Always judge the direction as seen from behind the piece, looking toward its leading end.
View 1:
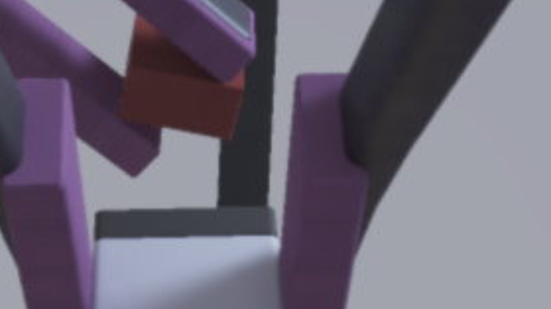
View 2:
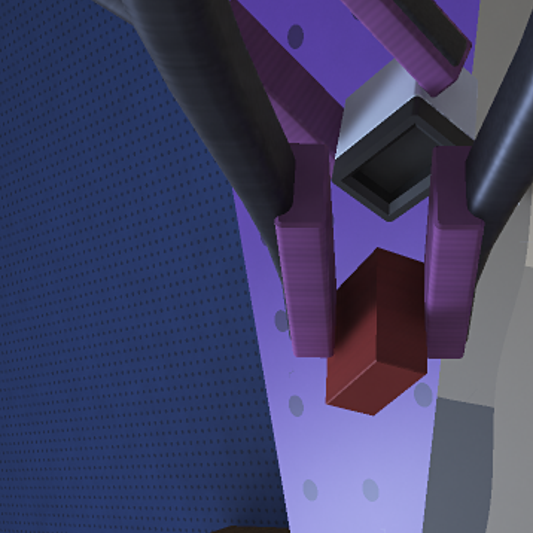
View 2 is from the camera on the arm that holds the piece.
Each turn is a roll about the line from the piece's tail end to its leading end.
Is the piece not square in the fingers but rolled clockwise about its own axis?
Yes
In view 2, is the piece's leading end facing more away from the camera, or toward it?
Away
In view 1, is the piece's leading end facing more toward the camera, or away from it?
Toward
